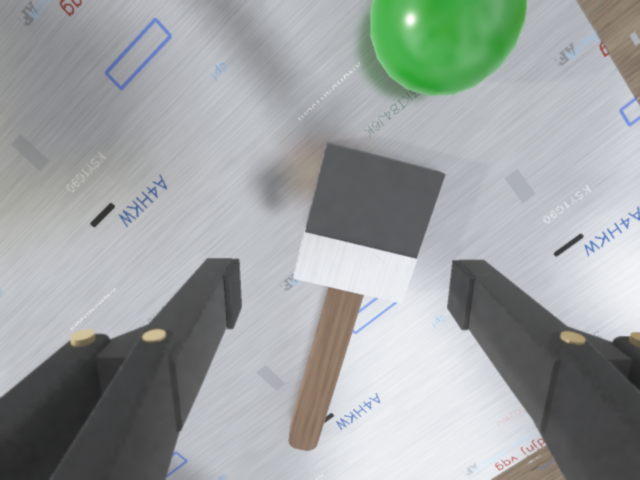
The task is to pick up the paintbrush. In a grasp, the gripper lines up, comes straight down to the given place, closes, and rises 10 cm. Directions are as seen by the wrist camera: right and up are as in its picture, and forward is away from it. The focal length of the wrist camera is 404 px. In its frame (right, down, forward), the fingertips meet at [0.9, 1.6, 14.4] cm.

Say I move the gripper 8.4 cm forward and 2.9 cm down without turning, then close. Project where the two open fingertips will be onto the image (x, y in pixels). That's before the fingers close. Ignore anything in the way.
[270, 319] and [401, 319]

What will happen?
It's held firmly, and lifts cleanly.

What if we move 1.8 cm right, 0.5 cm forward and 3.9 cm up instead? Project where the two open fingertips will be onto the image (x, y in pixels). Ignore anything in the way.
[293, 176] and [493, 177]

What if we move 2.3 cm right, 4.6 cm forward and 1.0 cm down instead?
[308, 294] and [466, 295]
